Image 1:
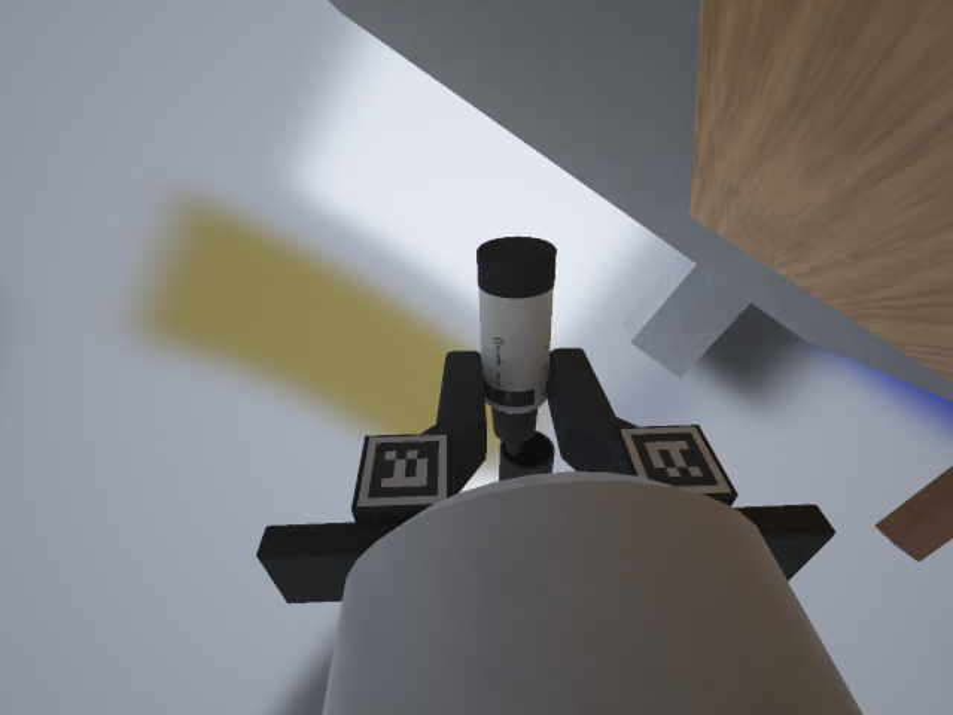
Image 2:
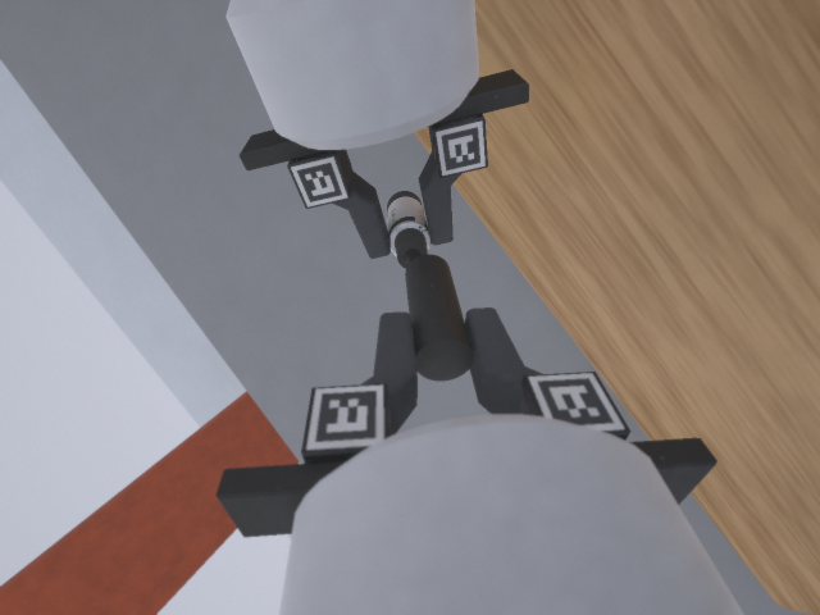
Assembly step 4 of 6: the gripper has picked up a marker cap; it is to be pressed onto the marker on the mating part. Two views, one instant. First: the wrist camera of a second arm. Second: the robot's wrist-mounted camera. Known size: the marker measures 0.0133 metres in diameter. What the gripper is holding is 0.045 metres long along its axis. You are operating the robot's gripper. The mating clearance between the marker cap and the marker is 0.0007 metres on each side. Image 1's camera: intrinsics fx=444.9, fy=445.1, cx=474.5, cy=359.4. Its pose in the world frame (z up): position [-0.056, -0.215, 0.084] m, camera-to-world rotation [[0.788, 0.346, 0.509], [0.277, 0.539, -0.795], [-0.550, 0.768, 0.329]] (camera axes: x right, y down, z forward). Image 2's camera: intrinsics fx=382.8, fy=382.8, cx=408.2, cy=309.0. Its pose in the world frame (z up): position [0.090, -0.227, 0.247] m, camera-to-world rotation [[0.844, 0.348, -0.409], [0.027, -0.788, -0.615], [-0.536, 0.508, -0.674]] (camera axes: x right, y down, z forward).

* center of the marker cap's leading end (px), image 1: [527, 447]
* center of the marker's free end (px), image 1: [514, 450]
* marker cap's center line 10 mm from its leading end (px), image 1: [525, 470]
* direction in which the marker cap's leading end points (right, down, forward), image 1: [-0.02, -0.82, -0.57]
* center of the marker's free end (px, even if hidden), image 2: [414, 266]
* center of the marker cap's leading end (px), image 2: [427, 273]
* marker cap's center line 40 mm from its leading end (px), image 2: [441, 349]
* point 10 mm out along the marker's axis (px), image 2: [416, 280]
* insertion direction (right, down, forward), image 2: [-0.07, -0.57, 0.82]
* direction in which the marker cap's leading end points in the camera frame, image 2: [-0.06, -0.62, 0.78]
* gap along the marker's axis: 2.1 mm
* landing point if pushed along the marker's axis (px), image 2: [426, 270]
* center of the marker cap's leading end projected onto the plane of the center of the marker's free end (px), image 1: [527, 442]
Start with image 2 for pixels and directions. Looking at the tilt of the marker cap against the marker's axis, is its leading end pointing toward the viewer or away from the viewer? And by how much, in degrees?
toward, 3°
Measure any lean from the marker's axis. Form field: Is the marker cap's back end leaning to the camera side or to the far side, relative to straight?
The back end leans 3° to the far side.
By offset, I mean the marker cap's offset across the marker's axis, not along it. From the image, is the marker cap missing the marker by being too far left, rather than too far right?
No
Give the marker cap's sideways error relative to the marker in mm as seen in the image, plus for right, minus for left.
+4.4 mm
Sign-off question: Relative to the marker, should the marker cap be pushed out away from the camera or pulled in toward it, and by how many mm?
In toward the camera, 2.9 mm
